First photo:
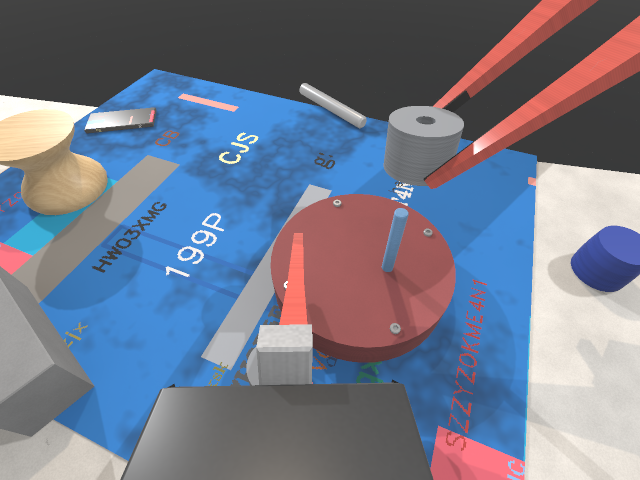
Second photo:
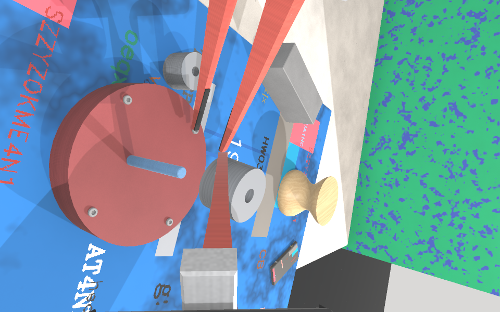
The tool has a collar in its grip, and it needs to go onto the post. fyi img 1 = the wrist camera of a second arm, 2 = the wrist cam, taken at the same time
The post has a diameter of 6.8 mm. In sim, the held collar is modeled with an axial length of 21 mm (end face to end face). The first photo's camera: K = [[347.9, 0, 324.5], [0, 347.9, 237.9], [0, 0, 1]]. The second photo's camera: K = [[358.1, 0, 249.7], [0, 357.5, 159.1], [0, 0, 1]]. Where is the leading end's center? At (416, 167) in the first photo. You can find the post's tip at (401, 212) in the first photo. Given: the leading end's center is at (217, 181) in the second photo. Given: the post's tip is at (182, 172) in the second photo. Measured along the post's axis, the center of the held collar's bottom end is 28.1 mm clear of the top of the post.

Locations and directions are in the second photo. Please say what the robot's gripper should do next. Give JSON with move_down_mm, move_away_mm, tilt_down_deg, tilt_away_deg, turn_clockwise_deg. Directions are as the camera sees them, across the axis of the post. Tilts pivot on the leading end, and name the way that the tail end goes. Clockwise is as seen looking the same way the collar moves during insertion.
{"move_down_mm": -0.3, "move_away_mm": 1.3, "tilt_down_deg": -8, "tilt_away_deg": -4, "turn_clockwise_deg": 0}
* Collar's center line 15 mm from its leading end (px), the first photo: (423, 134)
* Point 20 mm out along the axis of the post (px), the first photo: (409, 181)
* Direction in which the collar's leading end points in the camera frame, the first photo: [0.01, 0.74, 0.68]
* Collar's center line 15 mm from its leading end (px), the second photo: (240, 191)
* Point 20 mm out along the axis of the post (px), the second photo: (207, 179)
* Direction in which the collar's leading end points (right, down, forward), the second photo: [-0.80, -0.29, 0.53]
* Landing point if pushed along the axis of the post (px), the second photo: (180, 172)
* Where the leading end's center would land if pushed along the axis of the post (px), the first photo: (404, 212)
